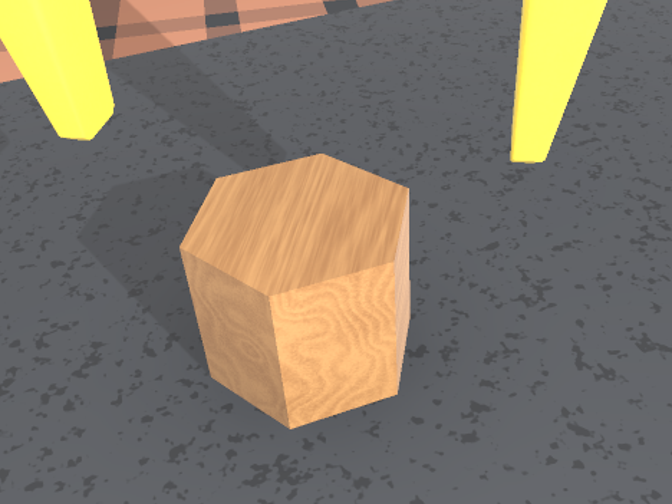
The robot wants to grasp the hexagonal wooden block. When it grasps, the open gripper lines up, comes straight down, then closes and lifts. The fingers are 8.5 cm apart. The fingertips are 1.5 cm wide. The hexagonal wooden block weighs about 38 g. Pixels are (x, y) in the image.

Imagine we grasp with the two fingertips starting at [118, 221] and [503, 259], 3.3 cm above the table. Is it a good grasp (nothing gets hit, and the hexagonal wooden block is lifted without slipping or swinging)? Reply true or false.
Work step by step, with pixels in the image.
Way in: clear.
The fingers overlap it by 0.6 cm from their tips.
Width at the pads: 4.3 cm
Once gripped, the pads press on it head-on.
Weight: about 38 g
Center of mass: [306, 286], 0.0 cm horizontally from the middle of where it's gripped
The pads can hold that.
Answer: true
